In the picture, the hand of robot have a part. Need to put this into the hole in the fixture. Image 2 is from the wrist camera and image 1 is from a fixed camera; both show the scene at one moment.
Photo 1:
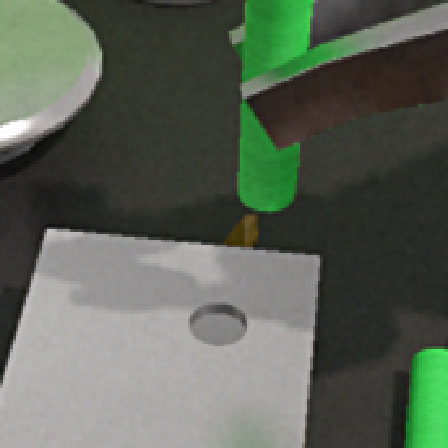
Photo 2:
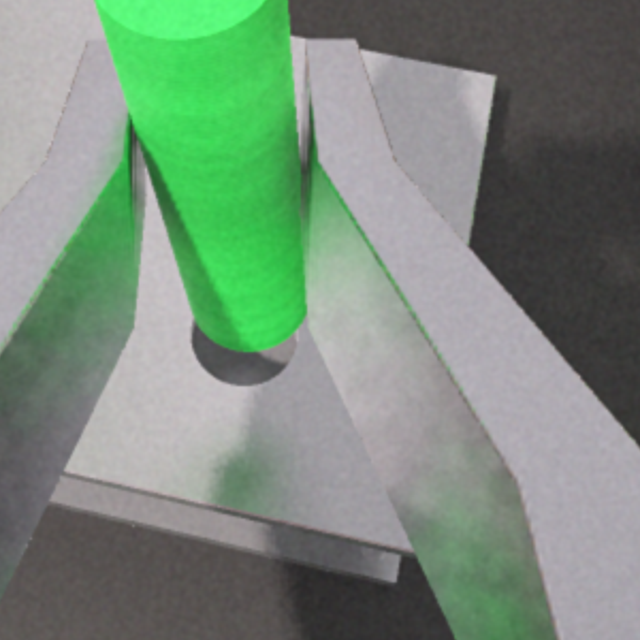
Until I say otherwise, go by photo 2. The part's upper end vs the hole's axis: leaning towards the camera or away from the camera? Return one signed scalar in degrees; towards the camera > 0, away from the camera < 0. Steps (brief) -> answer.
If it were straight, the part would be seen about 20° from end-on
It's seen about 22° from end-on
Its upper end leans 22 - 20 = 2° away from the camera, so its lower end points towards the camera
Answer: -2
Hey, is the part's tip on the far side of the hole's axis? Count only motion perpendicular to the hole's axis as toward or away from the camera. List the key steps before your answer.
Photo 2: lower end at (249, 293), hole at (244, 334)
Photo 1: lower end at (266, 190), hole at (218, 324)
Let g be the gap along the axis, d the offset away from photo 2's camera, and s the offset to the right in photo 2
s ≈ 0.8 mm
In photo 2 it looks 5.9 mm out along the axis: 0.32 g + 0.95 d = 5.9
In photo 1 it looks 41.9 mm out along the axis: 0.69 g - 0.08 d + 0.72 s = 41.9
Solving: g = 58.3 mm, d = -13.4 mm
Answer: no
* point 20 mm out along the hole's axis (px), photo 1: (220, 282)
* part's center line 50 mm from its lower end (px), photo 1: (274, 65)
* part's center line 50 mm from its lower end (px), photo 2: (217, 126)
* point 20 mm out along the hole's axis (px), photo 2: (245, 298)
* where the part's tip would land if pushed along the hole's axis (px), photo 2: (245, 402)
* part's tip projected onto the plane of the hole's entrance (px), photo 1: (256, 321)
